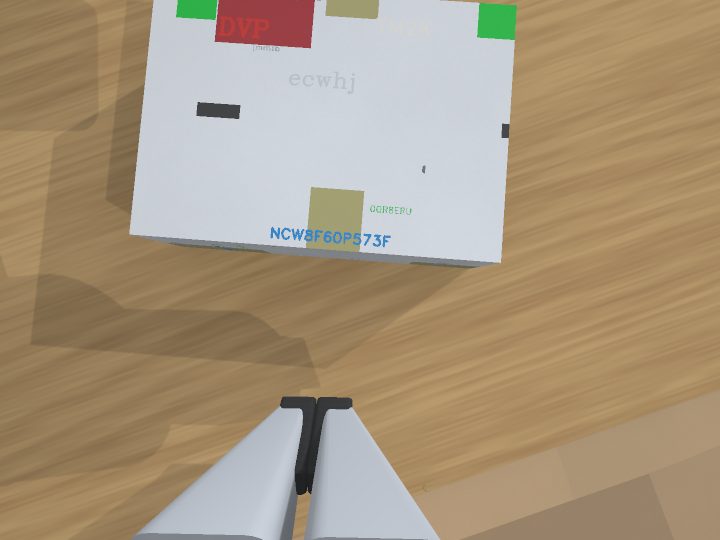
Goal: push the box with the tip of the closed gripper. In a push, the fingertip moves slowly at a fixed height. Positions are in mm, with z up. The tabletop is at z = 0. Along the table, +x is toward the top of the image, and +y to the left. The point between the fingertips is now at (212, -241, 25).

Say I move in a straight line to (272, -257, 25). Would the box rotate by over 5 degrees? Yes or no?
Yes

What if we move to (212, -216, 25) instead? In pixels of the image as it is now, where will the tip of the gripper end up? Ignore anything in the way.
(226, 406)
